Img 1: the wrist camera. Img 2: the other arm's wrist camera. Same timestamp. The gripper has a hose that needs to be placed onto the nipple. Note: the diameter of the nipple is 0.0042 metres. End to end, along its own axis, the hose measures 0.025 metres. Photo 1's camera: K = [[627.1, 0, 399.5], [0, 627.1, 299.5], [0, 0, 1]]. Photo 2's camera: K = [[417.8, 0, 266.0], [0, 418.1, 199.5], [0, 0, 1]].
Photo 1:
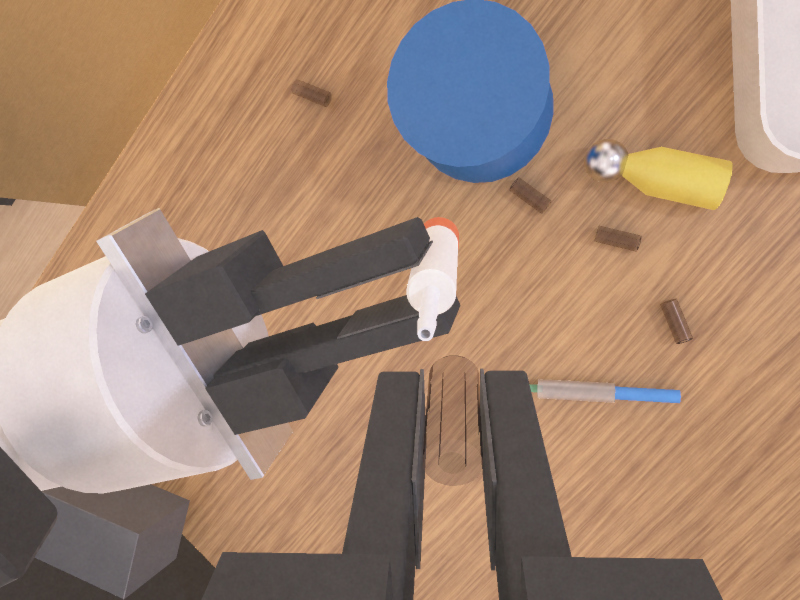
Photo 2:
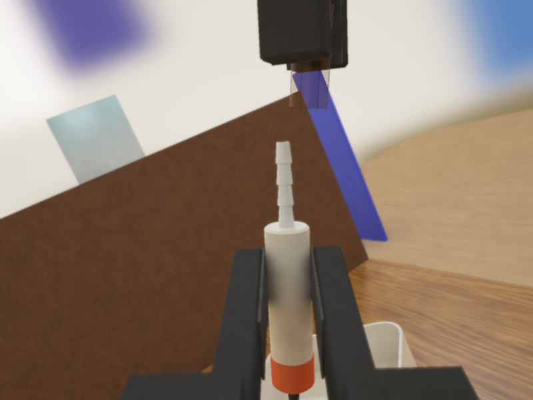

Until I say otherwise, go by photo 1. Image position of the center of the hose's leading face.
(454, 375)
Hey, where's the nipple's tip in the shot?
(425, 334)
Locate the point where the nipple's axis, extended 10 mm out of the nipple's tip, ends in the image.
(422, 356)
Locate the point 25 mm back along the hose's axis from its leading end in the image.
(452, 462)
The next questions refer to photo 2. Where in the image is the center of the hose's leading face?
(308, 108)
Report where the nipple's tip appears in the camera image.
(283, 142)
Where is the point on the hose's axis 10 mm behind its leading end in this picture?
(310, 68)
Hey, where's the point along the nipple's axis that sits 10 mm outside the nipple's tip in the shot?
(281, 102)
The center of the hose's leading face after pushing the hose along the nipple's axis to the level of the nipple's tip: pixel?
(309, 140)
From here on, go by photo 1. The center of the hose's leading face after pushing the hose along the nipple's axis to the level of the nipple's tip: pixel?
(454, 356)
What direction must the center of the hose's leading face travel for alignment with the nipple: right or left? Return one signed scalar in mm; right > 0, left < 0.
-6.5
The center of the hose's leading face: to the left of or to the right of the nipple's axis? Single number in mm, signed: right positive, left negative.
6.5
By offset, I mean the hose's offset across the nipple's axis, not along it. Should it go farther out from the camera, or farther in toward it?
Farther in toward the camera, 4.6 mm.
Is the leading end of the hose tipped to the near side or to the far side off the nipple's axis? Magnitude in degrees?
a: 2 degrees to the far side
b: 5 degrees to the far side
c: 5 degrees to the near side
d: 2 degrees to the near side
c
